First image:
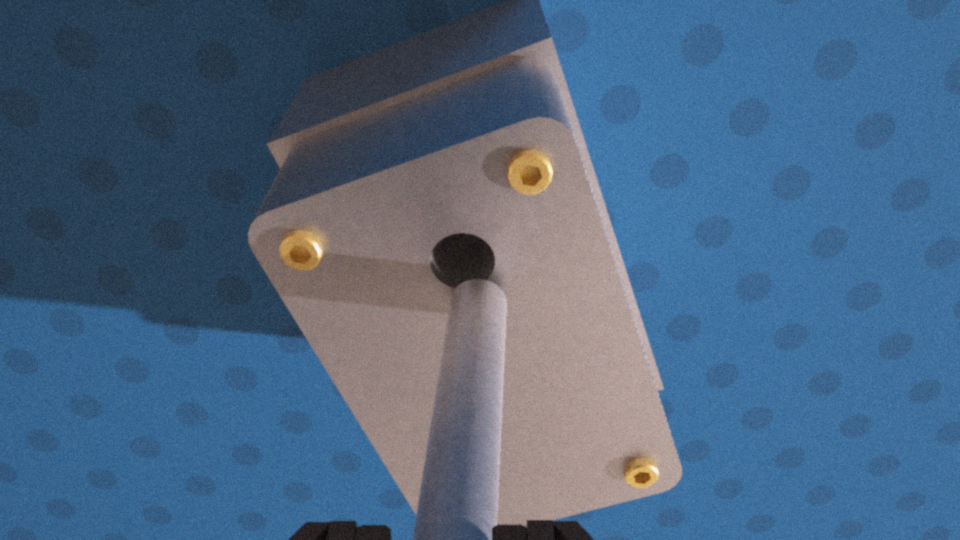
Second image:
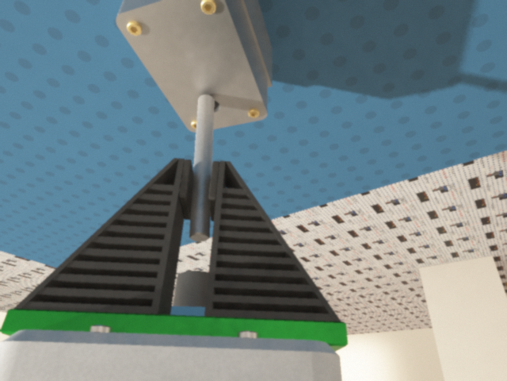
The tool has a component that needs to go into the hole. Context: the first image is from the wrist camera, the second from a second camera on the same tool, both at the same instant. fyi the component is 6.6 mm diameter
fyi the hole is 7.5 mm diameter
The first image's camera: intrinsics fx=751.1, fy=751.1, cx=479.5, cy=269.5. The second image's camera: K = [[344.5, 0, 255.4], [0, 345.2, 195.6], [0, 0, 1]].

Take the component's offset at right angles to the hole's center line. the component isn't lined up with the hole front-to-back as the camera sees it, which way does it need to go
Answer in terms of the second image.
back, away from the camera
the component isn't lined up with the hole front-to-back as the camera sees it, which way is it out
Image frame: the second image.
forward, toward the camera
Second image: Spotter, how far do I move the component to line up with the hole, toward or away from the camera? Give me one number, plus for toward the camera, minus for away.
-4 mm
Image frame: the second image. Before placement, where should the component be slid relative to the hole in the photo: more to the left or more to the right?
It should be slid more to the right.
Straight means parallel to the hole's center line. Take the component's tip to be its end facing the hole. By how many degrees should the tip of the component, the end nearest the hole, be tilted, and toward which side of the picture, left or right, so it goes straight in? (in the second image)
4° to the right
